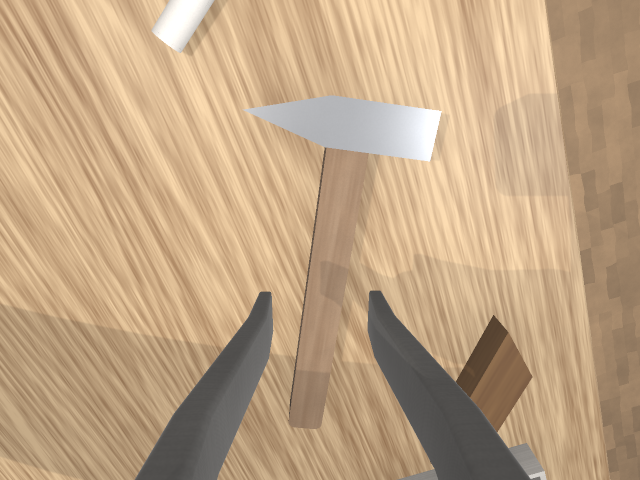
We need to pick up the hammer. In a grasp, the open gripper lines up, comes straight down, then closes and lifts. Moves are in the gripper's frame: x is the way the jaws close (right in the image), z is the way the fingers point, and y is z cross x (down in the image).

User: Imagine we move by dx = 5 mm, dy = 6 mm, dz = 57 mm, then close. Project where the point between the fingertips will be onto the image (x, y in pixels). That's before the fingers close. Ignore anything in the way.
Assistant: (326, 271)

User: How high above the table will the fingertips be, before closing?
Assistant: 23 mm

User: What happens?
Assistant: The fingers miss it, and close on air.
